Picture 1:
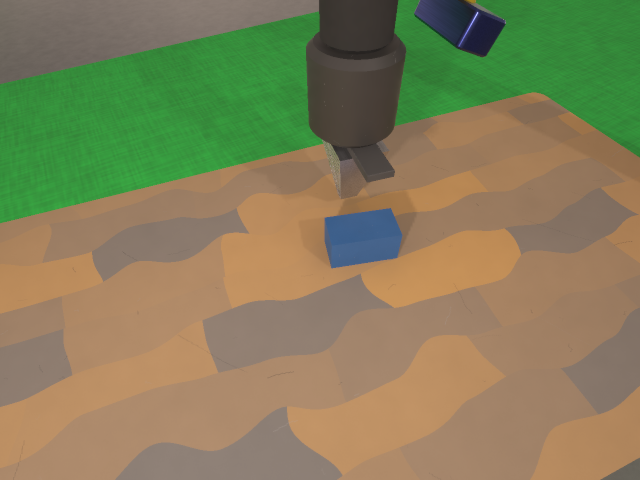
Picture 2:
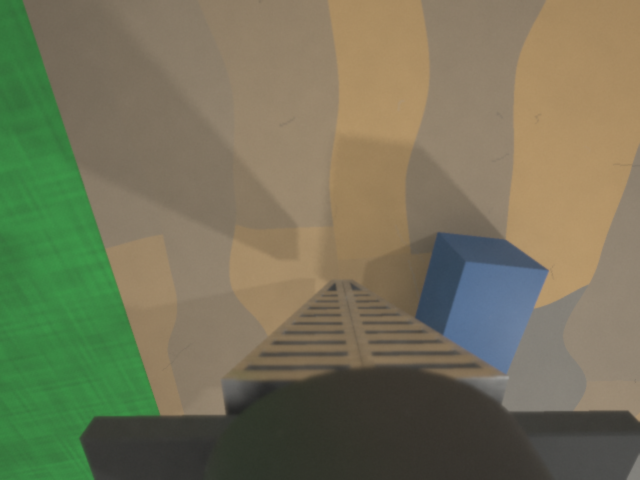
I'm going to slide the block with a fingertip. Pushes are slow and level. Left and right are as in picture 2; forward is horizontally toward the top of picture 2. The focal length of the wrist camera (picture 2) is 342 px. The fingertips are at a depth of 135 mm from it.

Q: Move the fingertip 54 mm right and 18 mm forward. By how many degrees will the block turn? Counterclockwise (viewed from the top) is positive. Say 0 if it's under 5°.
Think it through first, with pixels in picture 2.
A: The push goes from (341, 296) to (484, 253).
In picture 2, it goes mostly right.
The center of mass is at (467, 310).
The push's line passes above the center of mass.
Pushing right, above the center of mass, turns it clockwise.
Answer: -41

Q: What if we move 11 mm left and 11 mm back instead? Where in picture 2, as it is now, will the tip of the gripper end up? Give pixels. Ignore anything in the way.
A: (313, 320)

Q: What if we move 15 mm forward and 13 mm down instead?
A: (340, 249)

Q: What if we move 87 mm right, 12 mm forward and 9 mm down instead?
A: (551, 258)

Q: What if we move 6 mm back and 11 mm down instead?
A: (339, 294)

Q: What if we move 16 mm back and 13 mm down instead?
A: (338, 311)
